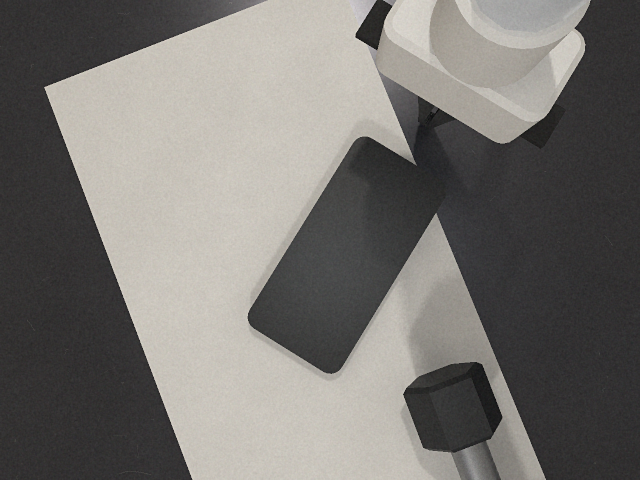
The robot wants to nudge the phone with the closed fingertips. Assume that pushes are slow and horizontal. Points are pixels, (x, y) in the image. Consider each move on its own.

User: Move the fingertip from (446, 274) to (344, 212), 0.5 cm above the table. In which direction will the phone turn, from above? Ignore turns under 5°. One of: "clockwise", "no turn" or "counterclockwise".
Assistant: counterclockwise

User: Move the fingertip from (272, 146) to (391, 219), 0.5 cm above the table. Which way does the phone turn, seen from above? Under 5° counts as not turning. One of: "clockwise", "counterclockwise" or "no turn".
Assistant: clockwise

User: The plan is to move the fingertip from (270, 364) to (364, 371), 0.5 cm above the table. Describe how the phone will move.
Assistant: It slides, and turns counterclockwise by about 15° (seen from above).

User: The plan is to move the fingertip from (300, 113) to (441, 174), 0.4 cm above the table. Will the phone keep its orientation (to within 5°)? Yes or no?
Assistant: No

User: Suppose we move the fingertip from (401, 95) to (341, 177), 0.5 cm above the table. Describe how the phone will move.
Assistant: It slides, and turns counterclockwise by about 10° (seen from above).

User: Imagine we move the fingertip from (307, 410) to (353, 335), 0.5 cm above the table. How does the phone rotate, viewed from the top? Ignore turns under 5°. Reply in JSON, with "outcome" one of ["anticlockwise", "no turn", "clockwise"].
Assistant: {"outcome": "anticlockwise"}
